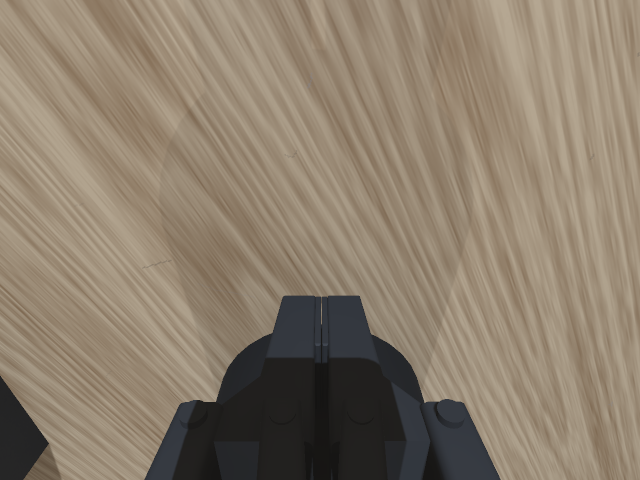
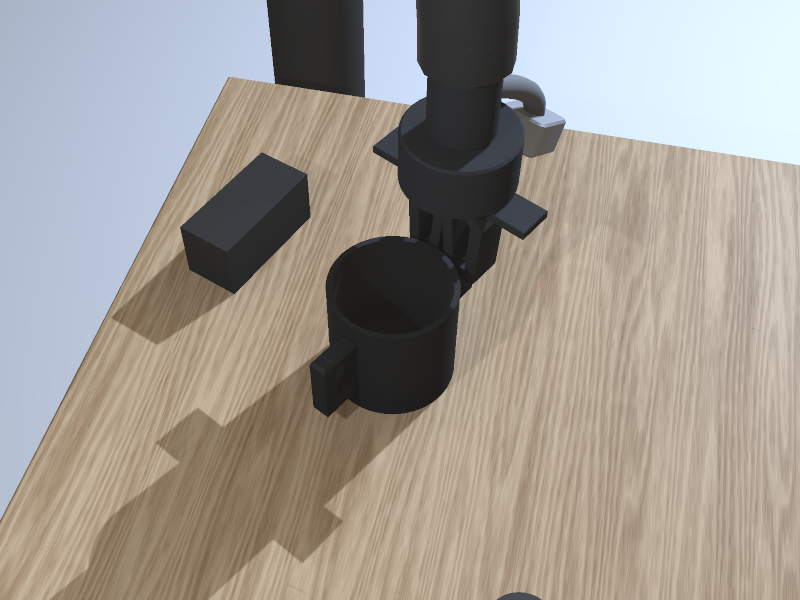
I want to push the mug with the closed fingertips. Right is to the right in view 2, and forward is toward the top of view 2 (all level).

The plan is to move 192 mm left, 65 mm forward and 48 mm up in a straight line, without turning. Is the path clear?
No.
